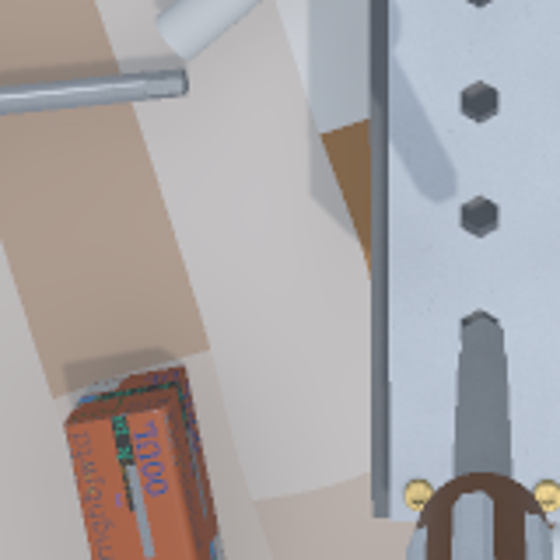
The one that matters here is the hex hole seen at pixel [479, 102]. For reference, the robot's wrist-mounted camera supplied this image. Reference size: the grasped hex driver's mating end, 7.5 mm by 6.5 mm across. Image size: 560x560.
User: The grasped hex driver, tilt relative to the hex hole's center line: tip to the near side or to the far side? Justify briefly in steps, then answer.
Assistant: If it were straight, the grasped hex driver would be seen about 22° from end-on
It's seen about 19° from end-on
Its tail end leans 22 - 19 = 3° to the near side, so its tip points to the far side
So: Far side
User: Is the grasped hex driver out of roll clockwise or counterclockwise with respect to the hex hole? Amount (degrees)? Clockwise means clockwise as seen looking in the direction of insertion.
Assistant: 0 degrees
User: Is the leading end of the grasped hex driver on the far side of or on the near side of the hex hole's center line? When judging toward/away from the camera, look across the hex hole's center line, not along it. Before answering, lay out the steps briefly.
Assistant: Tip at (482, 339), hex hole at (479, 102)
Gap along the axis ≈ 39.8 mm
Pushed straight in, it lands at (486, 254)
Its miss has a component of 151.5 px to the far side
Scale that way ≈ 5.33 px/mm
Offset = 151.5 / 5.33 = 28.4 mm
So: Far side
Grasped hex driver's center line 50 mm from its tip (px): (482, 474)
